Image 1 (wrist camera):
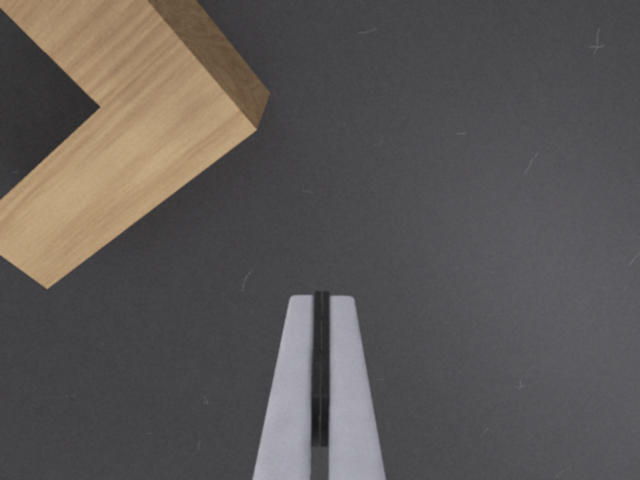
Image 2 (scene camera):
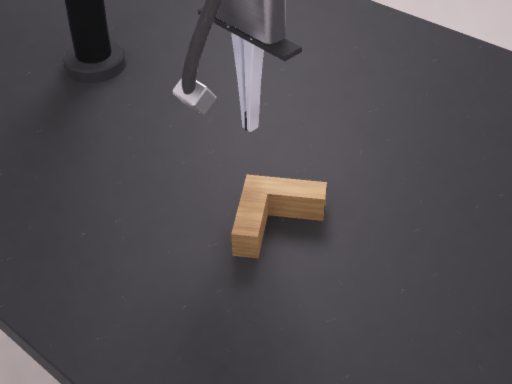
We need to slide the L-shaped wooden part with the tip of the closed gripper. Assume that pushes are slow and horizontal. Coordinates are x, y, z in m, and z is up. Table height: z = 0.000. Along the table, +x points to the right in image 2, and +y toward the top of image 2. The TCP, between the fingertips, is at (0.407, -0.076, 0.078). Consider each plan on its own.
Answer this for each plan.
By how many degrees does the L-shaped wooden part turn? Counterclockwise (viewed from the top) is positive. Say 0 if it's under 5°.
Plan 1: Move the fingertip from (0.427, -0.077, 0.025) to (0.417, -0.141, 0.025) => 25
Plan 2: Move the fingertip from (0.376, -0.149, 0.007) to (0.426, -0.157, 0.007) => 20
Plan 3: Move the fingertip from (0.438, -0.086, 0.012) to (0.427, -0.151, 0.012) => 0
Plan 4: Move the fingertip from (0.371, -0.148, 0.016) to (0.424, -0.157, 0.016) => 18
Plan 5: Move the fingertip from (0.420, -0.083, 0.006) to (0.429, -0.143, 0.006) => 0
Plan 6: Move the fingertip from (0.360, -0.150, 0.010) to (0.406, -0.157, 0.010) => 11
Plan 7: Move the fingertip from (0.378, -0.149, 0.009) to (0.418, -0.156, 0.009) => 15
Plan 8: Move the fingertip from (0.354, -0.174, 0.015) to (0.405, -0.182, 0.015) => 19
